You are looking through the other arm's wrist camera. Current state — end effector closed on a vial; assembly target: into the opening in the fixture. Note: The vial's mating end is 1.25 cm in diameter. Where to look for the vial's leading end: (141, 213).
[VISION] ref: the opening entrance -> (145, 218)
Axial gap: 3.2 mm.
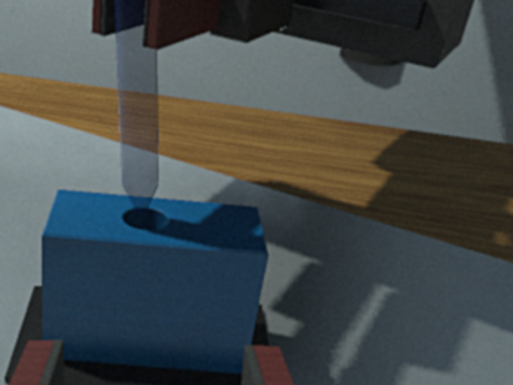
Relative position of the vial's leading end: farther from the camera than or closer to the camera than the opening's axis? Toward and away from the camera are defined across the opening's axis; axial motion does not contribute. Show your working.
Tip at (141, 213), opening at (145, 218)
Gap along the axis ≈ 3.2 mm
Pushed straight in, it lands at (140, 221)
Its miss has a component of 3.6 px closer to the camera
Scale that way ≈ 1.42 px/mm
Offset = 3.6 / 1.42 = 2.5 mm
=> Closer
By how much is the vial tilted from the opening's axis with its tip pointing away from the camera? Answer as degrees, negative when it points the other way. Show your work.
If it were straight, the vial would be seen about 61° from end-on
It's seen about 64° from end-on
Its upper end leans 64 - 61 = 3° farther from the camera, so its tip points closer to the camera
=> -3
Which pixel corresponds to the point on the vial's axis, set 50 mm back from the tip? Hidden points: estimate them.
(137, 67)
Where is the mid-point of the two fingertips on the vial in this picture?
(124, 10)
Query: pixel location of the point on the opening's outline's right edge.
(168, 220)
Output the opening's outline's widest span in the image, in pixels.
46 px
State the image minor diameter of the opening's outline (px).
22 px
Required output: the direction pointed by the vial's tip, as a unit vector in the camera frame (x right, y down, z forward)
[0.01, 0.88, 0.47]
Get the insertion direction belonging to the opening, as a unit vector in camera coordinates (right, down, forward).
[-0.09, 0.85, 0.52]
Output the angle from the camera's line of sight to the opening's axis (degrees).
61°
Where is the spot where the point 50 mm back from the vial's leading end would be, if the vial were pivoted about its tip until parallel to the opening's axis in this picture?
(153, 70)
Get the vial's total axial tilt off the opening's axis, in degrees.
7°
